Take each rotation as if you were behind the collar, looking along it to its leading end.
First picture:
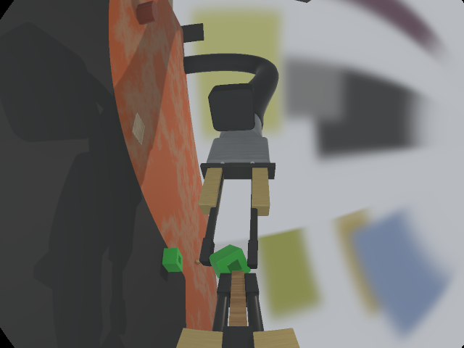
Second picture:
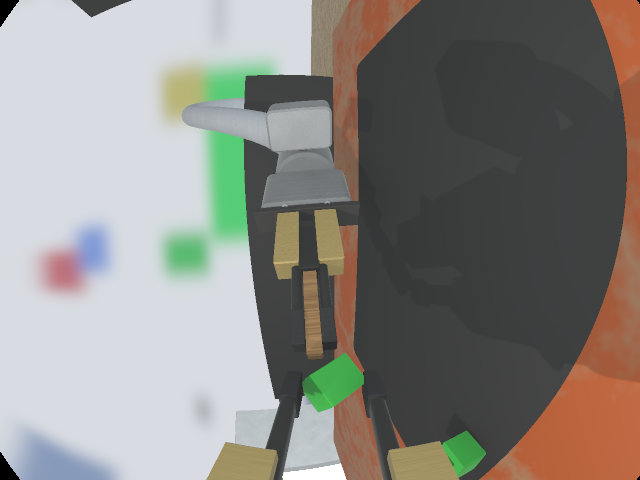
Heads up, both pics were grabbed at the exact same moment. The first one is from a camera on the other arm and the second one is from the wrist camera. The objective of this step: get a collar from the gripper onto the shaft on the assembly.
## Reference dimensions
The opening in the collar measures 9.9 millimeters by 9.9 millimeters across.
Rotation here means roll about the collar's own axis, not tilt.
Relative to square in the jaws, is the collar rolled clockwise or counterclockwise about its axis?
clockwise
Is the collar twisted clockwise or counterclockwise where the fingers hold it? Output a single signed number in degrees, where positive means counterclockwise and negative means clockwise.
-24.6
